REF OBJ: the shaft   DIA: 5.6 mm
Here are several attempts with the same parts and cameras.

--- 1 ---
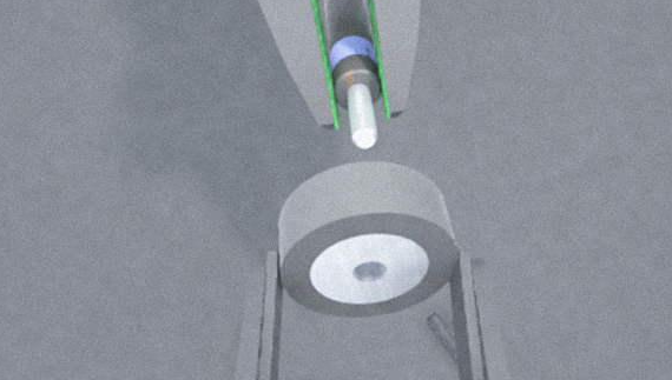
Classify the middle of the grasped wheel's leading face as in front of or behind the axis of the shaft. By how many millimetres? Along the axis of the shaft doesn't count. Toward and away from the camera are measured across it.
0.2 mm behind
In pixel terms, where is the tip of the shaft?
(365, 140)

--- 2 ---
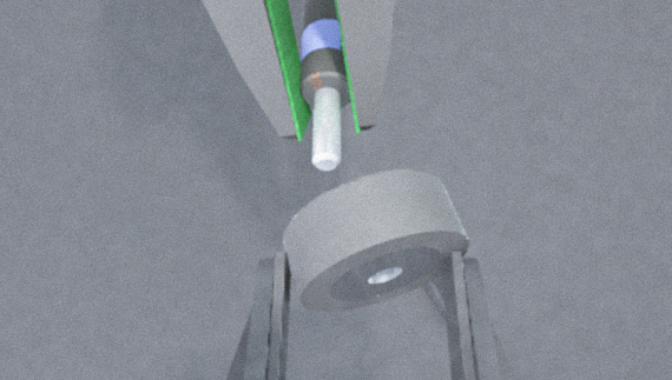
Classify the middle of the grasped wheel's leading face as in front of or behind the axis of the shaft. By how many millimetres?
1.3 mm behind
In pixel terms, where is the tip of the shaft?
(326, 164)

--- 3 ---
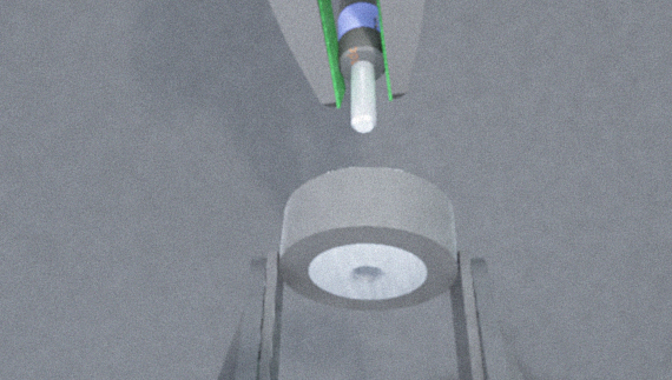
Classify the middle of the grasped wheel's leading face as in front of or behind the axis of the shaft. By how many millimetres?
5.2 mm in front
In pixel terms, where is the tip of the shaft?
(363, 126)

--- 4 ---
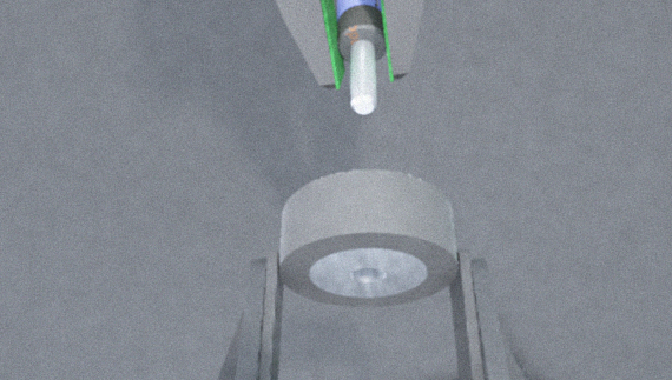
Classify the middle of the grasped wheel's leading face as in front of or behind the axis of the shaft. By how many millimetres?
0.0 mm
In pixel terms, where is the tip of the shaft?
(364, 107)

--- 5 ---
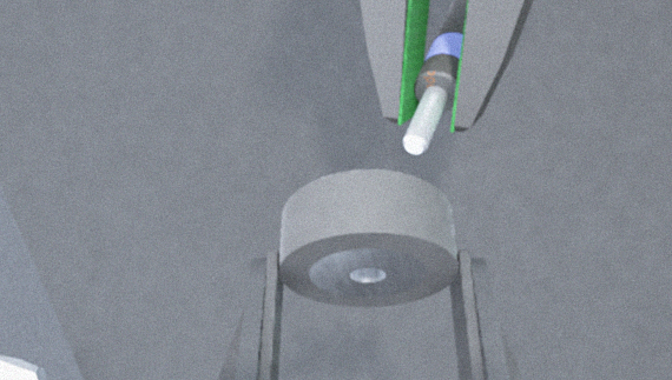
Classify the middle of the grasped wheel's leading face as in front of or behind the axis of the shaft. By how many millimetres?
2.7 mm in front
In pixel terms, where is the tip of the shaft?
(413, 147)

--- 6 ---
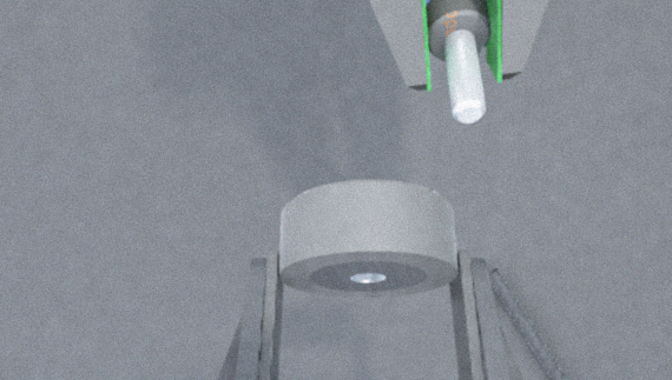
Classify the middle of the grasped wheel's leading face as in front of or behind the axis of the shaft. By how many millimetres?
13.9 mm behind
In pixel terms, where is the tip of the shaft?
(469, 115)

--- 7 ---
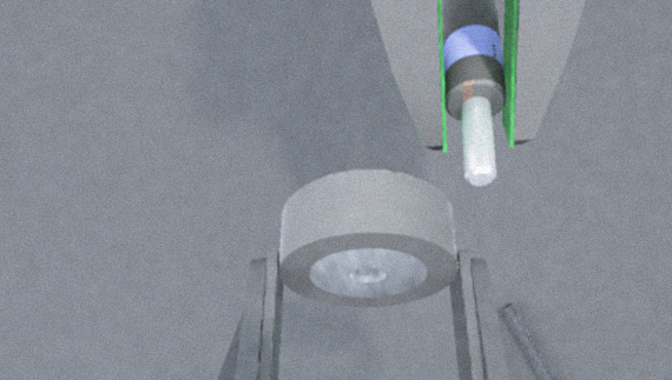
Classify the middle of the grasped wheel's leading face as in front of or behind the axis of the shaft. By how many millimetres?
5.6 mm behind
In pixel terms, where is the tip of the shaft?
(480, 179)

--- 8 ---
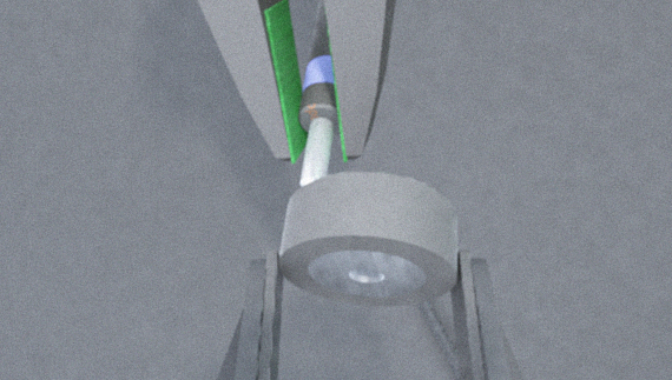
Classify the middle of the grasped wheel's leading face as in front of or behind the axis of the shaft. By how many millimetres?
11.1 mm in front
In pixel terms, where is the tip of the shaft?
(312, 188)
